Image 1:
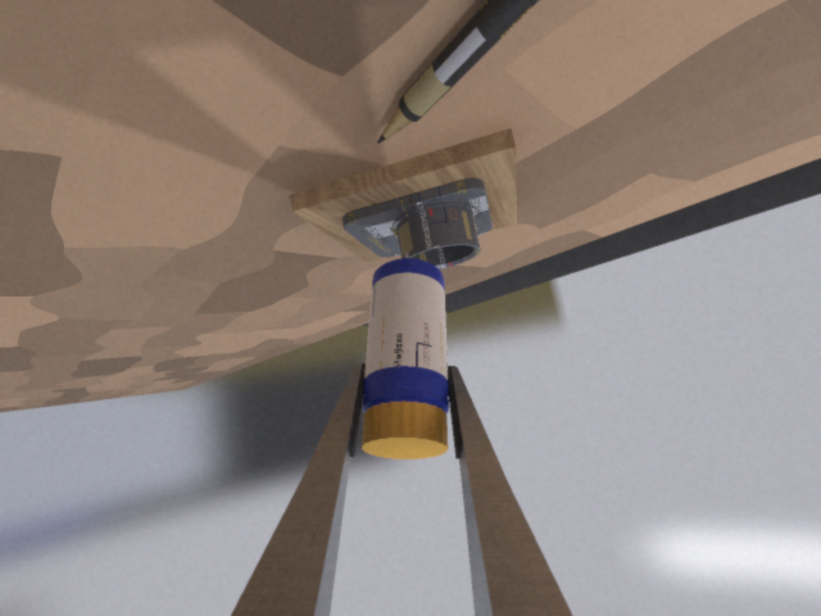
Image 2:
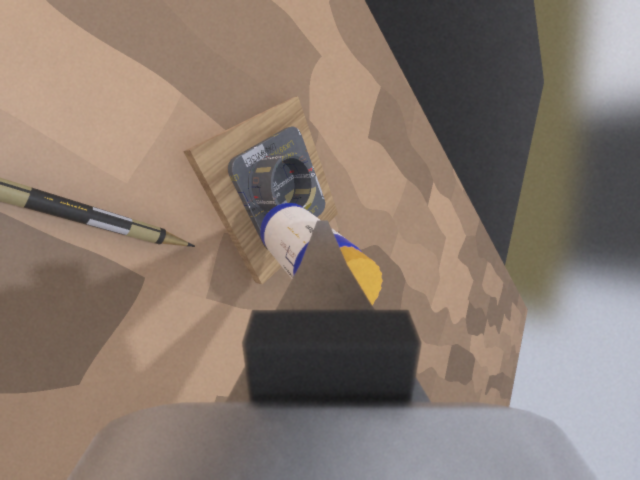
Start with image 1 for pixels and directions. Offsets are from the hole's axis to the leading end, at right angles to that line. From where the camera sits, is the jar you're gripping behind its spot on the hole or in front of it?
In front

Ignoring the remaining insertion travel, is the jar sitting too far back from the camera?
No.

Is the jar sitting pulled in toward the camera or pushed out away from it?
Pulled in toward the camera, 29.2 mm.

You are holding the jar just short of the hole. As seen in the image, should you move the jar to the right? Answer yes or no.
Yes

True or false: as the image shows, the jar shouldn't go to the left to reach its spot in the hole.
True

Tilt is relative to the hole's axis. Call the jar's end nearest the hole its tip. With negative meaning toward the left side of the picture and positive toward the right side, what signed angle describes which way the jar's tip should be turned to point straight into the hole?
-7.9°

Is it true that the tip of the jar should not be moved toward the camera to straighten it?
No

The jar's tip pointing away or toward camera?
away

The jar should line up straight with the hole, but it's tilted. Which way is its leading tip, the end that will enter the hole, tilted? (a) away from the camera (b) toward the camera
a
